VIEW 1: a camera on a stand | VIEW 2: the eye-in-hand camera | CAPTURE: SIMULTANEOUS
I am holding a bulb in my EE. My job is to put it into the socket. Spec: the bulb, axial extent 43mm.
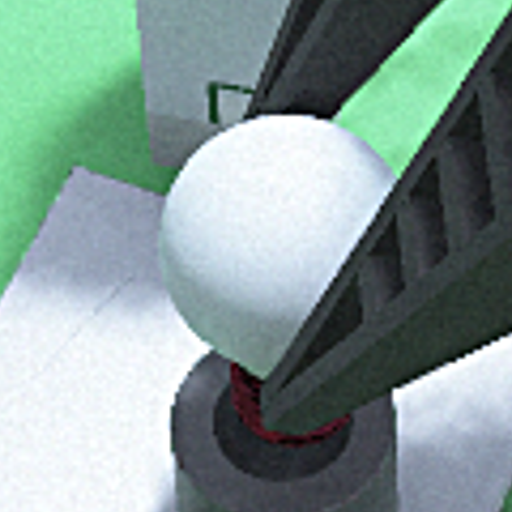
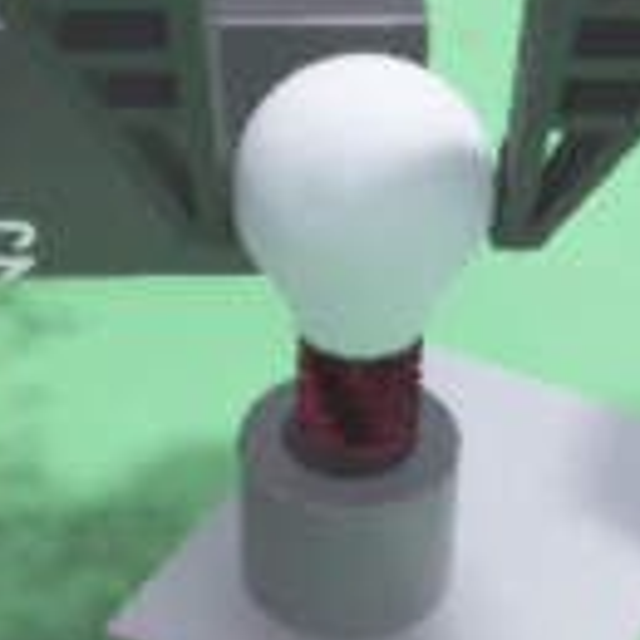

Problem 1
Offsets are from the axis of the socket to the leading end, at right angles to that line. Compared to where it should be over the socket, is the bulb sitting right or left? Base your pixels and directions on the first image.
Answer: right

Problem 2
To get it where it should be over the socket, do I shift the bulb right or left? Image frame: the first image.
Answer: left

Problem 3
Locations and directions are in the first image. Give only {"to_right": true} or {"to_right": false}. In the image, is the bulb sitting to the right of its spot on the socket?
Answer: {"to_right": true}

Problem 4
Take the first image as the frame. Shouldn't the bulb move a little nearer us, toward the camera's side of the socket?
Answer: Yes

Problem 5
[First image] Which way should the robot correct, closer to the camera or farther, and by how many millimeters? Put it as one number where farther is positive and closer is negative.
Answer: -0.9 mm

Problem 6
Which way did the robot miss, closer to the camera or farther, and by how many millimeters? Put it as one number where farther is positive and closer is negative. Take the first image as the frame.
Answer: +0.9 mm
